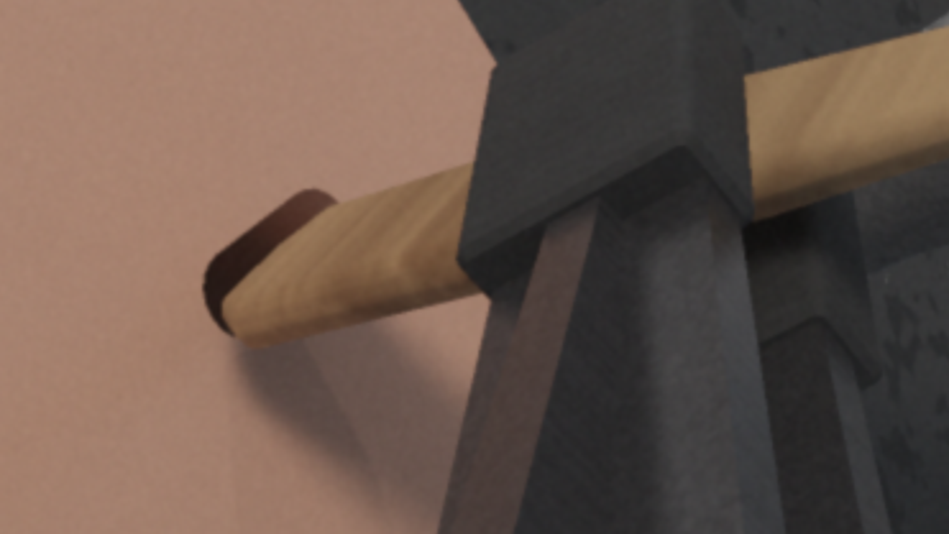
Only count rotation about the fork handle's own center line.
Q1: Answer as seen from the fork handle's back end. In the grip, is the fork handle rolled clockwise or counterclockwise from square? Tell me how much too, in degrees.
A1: clockwise, 12 deg

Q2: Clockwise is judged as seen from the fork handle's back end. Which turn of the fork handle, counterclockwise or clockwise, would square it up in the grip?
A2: counterclockwise
